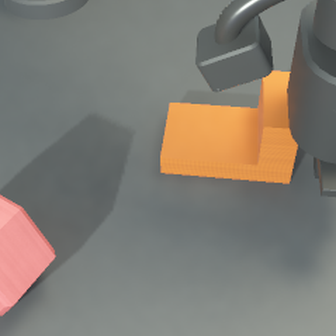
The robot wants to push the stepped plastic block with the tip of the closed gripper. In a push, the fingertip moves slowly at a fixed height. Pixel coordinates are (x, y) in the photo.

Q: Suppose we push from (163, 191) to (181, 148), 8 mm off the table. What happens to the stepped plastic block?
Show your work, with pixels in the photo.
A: In the photo, it goes mostly up.
The center of mass is at (244, 132). Projected to the push's height, it's at (243, 142).
The push's line passes left of the center of mass.
Pushing up, left of the center of mass, turns it clockwise.
Answer: It slides, and turns clockwise by about 20° (seen from above).
